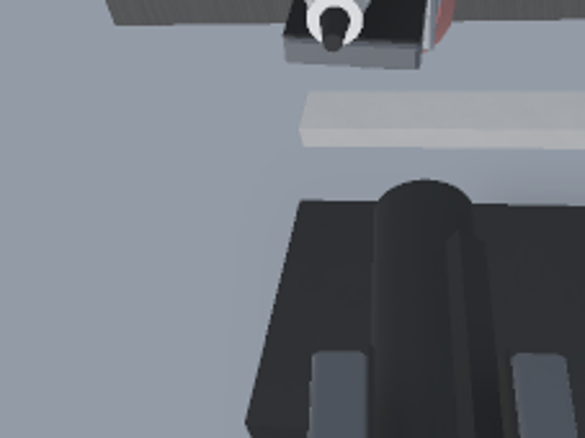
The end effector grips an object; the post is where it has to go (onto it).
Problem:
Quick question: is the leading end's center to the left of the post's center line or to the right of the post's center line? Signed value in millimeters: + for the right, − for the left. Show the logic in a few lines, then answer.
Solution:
Leading end at [423, 214], post at [332, 43]
Gap along the axis ≈ 30.7 mm
Pushed straight on, it lands at [417, 100]
Its miss has a component of 84.9 px to the right
Scale that way ≈ 6.8 px/mm
Offset = 84.9 / 6.8 = 12.5 mm
Answer: +12.5
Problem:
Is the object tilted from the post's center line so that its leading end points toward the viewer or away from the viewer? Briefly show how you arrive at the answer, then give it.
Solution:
If it were straight, the object would be seen about 33° from end-on
It's seen about 46° from end-on
Its rear end leans 46 - 33 = 13° away from the viewer, so its leading end points toward the viewer
Answer: Toward
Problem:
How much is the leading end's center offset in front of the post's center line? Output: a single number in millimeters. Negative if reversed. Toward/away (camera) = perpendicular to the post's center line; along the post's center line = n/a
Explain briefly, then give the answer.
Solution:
Leading end at [423, 214], post at [332, 43]
Gap along the axis ≈ 30.7 mm
Pushed straight on, it lands at [417, 100]
Its miss has a component of 56.6 px away from the viewer
Scale that way ≈ 6.1 px/mm
Offset = 56.6 / 6.1 = 9.3 mm
Answer: -9.3
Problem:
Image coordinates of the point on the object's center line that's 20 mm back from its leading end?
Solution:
[429, 343]
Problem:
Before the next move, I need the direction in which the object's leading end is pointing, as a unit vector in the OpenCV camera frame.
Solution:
[0.01, -0.64, 0.77]
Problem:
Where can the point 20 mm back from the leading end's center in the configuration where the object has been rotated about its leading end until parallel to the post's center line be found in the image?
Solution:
[429, 314]
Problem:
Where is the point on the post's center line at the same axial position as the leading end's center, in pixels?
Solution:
[323, 148]
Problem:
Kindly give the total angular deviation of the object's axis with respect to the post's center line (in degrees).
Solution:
12
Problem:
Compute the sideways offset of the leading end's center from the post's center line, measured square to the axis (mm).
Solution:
15.6
